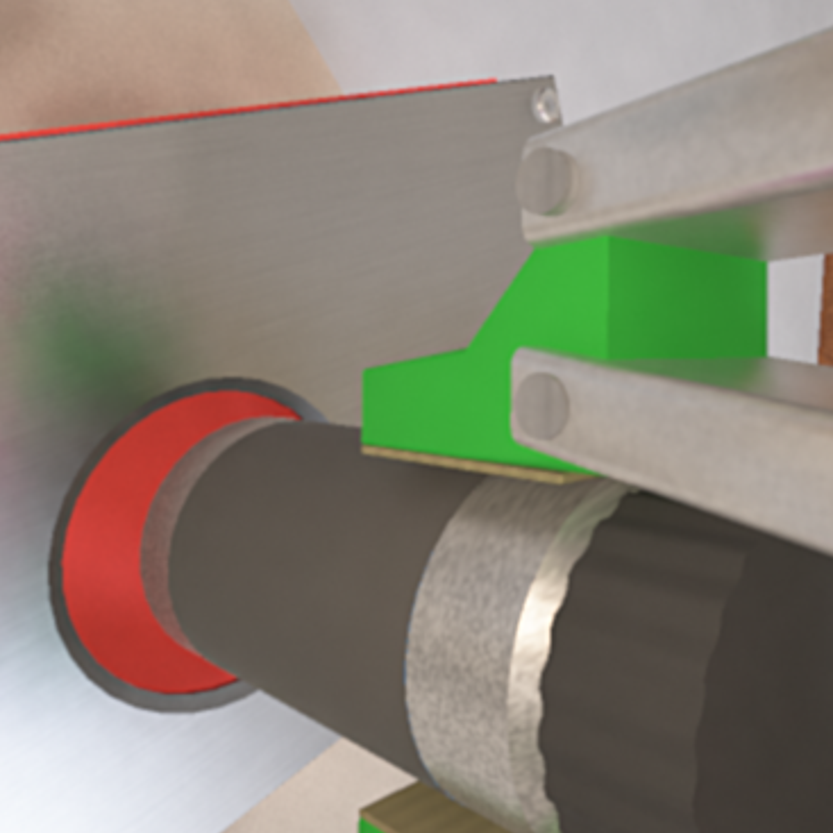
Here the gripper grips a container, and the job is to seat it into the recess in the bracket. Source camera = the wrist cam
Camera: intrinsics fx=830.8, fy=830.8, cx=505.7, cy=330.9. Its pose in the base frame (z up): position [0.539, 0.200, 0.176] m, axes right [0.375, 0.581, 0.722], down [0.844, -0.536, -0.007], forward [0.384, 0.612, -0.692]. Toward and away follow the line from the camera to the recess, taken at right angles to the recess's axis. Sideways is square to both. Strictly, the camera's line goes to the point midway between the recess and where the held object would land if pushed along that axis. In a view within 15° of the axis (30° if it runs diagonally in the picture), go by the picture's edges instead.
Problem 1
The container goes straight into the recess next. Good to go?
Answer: Yes. It's lined up and straight, so guide it straight in.
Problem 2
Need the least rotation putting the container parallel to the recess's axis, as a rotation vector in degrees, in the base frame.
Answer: [0, 0, 0]
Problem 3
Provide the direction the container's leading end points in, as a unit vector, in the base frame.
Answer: [0.00, 0.00, -1.00]
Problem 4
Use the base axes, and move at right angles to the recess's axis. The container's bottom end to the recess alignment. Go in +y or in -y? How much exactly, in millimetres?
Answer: -y, 2.9 mm
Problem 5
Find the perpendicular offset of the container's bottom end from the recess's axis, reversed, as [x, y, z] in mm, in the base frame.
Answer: [-1.0, -2.9, 0.0]
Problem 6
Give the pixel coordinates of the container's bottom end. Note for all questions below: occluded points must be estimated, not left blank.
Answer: (251, 533)
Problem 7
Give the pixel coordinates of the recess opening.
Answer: (226, 541)
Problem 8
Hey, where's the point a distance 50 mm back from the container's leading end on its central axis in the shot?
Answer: (528, 621)
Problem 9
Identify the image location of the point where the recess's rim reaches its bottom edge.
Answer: (162, 695)
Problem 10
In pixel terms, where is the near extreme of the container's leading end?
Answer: (160, 502)
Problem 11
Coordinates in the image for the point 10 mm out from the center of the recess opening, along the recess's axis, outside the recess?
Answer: (266, 554)
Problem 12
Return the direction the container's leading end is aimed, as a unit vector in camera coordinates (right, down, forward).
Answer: [-0.72, 0.01, 0.69]
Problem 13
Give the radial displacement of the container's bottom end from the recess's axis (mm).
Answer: 3.1 mm
